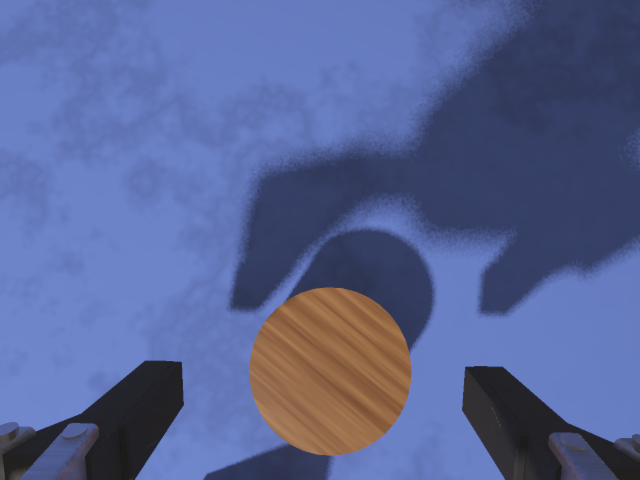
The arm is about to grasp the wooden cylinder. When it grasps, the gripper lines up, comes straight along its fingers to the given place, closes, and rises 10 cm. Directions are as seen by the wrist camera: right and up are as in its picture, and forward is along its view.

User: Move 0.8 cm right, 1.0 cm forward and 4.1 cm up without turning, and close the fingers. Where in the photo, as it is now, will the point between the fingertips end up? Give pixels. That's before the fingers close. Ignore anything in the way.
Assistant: (344, 256)

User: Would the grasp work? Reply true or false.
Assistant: false

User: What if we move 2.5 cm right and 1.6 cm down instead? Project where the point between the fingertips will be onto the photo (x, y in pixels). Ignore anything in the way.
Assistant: (400, 436)

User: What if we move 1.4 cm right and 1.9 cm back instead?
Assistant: (374, 414)

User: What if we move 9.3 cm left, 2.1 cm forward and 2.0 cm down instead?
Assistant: (74, 415)
